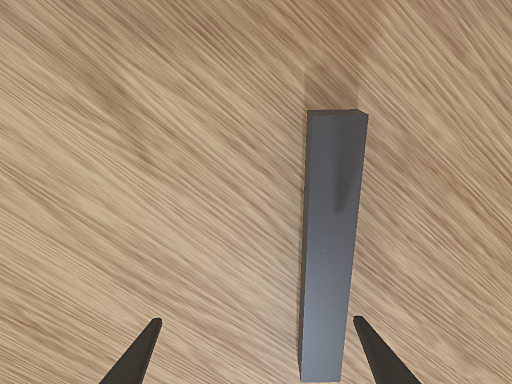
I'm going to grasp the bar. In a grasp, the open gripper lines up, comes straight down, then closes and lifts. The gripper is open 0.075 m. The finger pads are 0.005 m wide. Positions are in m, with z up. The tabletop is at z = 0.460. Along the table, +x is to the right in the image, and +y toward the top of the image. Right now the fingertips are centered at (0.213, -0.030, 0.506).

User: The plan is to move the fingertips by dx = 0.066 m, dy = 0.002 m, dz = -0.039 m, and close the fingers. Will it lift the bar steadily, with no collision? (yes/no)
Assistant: no

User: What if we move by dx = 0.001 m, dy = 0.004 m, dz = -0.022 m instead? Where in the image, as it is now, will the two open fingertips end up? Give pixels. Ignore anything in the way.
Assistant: (175, 278) and (342, 276)

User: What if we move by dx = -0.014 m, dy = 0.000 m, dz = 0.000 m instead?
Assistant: (125, 321) and (316, 319)
